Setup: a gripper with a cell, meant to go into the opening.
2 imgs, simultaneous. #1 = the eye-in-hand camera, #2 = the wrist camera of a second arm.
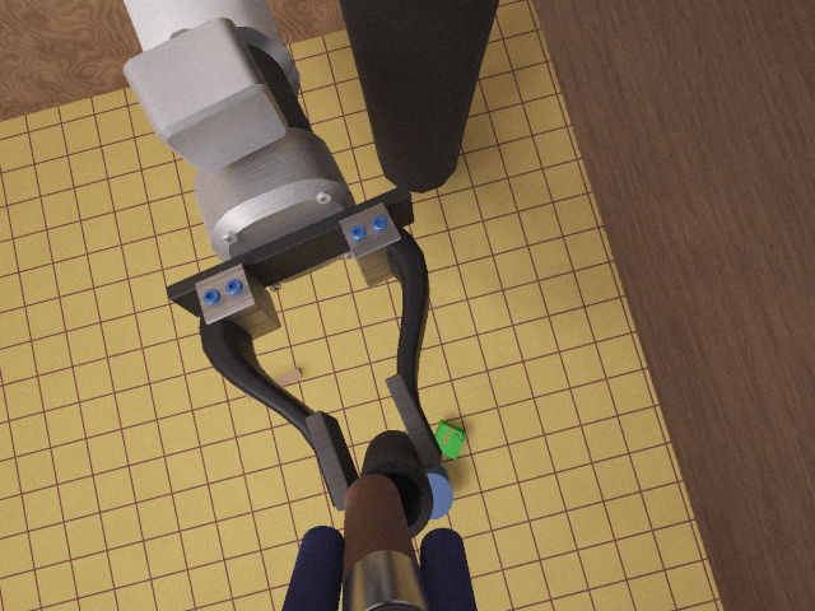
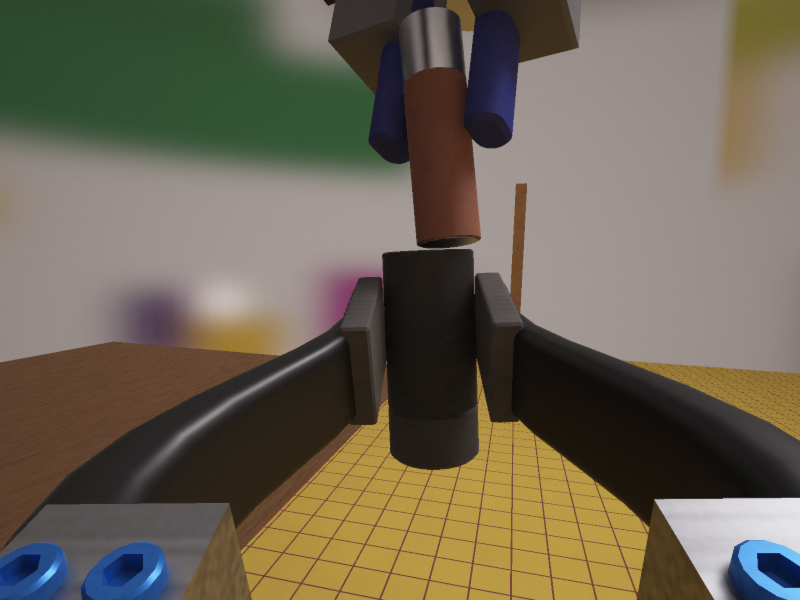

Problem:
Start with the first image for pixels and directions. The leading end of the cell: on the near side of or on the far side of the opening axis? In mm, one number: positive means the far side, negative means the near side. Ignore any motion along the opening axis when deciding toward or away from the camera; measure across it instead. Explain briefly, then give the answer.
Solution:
The first image: tip at (372, 500), opening at (394, 502)
The second image: tip at (448, 243), opening at (427, 251)
Let g be the gap along the axis, d the offset away from the first image's camera, and s the offset to the right in the first image
s ≈ -5.8 mm
In the first image it looks -0.6 mm out along the axis: 0.32 g + 0.94 d + 0.07 s = -0.6
In the second image it looks 1.6 mm out along the axis: 1.0 g - 0.03 d - 0.01 s = 1.6
Solving: g = 1.5 mm, d = -0.7 mm
So: -0.7
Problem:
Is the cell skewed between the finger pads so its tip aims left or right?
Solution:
Left
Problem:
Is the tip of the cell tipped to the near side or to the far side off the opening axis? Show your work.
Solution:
Tip at (372, 500)
30 mm back along its center line: (380, 569)
If it were straight, that would be at (365, 556)
The difference has a component of 13.8 px to the far side
At about 5.59 px/mm, that's 13.8 / 5.59 = 2.5 mm
Its tail end leans asin(2.5 / 30) = 5° that way, so its tip points to the near side
So: Near side
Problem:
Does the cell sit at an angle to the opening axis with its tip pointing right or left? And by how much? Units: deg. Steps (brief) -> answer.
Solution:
Tip at (372, 500)
30 mm back along its center line: (380, 569)
If it were straight, that would be at (365, 556)
The difference has a component of 15.9 px right
At about 5.27 px/mm, that's 15.9 / 5.27 = 3.0 mm
Its tail end leans asin(3.0 / 30) = 6° that way, so its tip points left
So: Left, 6°
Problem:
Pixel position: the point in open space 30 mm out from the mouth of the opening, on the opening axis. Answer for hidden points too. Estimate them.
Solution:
(395, 557)
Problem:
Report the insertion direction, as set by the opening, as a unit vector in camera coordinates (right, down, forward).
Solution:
[-0.04, 0.11, 0.99]
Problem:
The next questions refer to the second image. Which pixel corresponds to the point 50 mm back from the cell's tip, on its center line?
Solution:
(429, 26)
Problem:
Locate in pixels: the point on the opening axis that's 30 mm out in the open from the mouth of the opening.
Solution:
(422, 117)
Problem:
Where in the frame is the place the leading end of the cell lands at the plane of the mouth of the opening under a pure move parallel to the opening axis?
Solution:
(449, 250)
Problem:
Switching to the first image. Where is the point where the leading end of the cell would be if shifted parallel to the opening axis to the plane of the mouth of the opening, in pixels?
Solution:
(372, 498)
